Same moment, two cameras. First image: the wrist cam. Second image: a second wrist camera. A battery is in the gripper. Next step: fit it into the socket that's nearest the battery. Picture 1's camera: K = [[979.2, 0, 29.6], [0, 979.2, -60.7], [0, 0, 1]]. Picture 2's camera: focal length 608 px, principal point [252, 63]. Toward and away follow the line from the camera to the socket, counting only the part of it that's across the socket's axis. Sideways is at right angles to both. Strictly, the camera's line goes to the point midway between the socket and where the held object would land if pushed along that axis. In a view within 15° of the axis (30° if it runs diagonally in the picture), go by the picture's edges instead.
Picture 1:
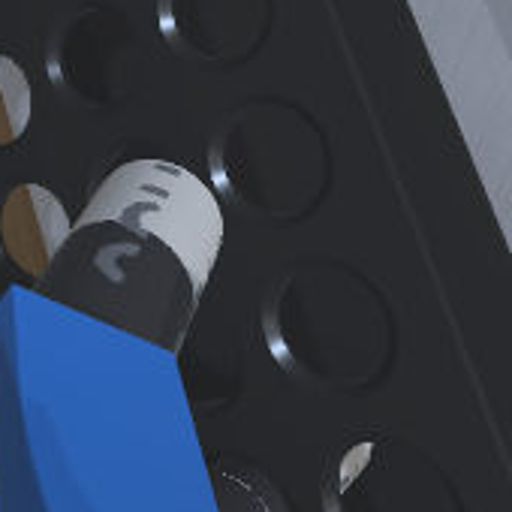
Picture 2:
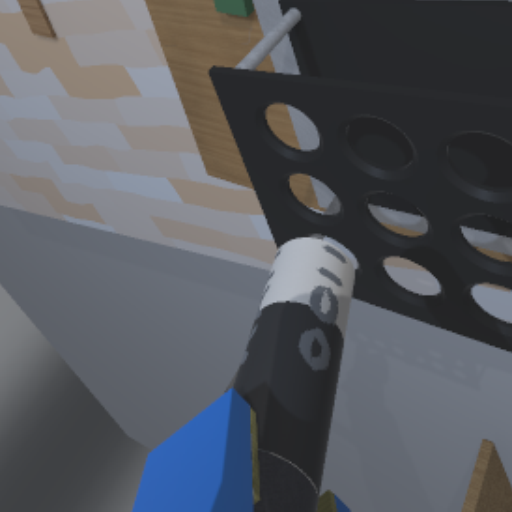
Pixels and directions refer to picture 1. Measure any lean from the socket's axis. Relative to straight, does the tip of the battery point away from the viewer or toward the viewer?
away

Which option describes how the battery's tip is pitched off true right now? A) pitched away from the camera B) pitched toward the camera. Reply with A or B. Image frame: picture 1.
A

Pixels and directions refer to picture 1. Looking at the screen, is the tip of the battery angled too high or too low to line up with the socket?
Too high

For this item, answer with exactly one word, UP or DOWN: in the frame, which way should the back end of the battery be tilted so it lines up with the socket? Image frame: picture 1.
UP

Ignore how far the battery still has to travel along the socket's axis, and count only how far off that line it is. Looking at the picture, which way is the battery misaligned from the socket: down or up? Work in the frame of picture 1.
Down

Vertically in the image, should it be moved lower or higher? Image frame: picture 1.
Higher
